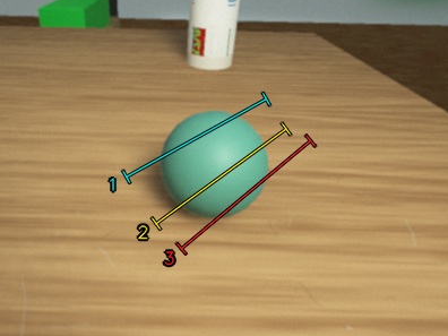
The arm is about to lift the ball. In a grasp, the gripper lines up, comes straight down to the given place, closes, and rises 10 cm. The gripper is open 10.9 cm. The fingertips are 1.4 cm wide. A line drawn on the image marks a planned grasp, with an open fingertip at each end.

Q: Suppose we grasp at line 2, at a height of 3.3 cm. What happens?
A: It's held firmly, and lifts cleanly.
